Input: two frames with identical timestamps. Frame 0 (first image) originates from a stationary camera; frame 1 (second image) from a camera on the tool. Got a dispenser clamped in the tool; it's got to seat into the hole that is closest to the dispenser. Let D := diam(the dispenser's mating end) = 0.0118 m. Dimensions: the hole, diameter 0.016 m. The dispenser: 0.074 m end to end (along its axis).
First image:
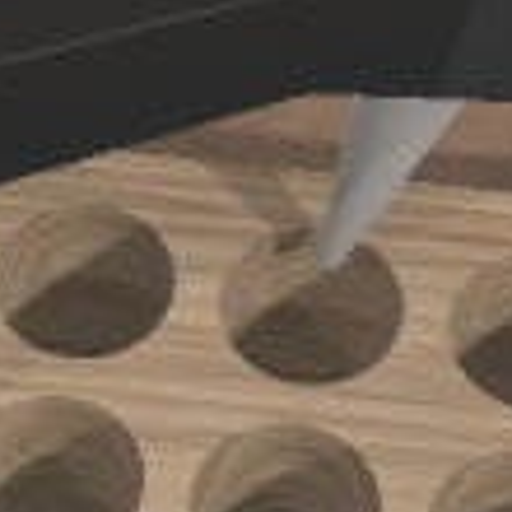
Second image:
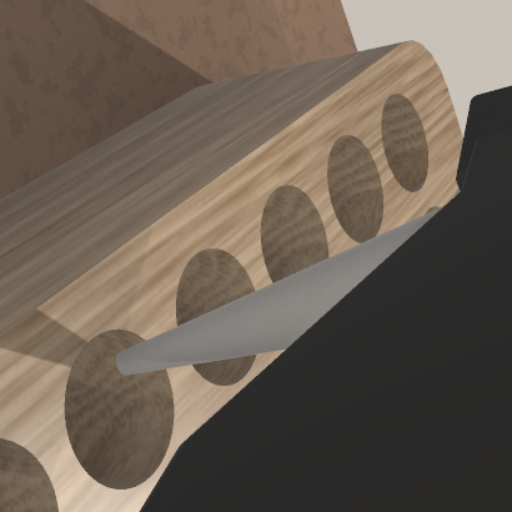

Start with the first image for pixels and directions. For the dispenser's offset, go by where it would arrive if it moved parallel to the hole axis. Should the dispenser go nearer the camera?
Yes

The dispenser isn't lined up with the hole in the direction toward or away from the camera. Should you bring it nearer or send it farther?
Nearer

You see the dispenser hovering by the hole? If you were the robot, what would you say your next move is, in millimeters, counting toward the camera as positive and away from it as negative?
+4.3 mm

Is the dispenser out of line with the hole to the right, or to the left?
right

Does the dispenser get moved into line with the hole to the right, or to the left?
left

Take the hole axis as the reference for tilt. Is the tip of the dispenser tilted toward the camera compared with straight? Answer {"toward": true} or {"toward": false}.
{"toward": true}

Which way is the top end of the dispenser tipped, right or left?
It's tipped right.

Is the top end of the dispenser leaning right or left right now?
Right

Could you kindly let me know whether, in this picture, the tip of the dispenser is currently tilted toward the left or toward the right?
The tip is tilted toward the left.
